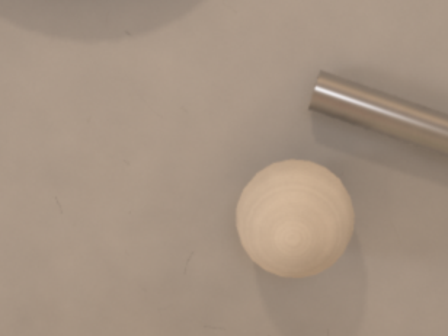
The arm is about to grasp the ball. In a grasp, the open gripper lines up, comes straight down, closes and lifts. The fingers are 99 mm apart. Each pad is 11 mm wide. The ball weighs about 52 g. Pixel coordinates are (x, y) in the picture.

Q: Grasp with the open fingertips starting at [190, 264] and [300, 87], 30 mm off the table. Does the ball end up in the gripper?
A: No
